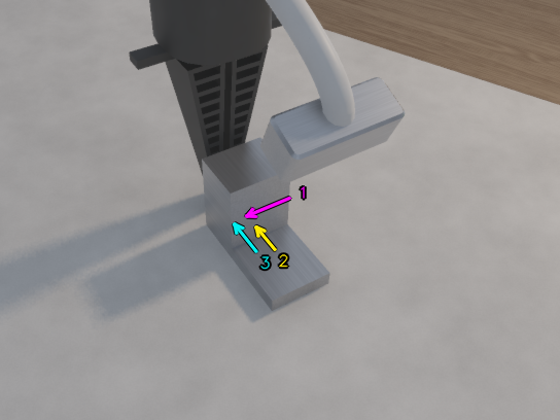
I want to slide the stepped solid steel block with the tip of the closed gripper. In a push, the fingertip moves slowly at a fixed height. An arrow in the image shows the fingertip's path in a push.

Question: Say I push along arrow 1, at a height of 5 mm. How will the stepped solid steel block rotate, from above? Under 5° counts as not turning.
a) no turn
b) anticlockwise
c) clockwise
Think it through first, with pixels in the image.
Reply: The push goes from (289, 198) to (246, 216).
In the image, it goes mostly left.
The center of mass is at (252, 211). Projected to the push's height, it's at (252, 231).
The push's line passes above the center of mass.
Pushing left, above the center of mass, turns it counterclockwise.
Answer: b
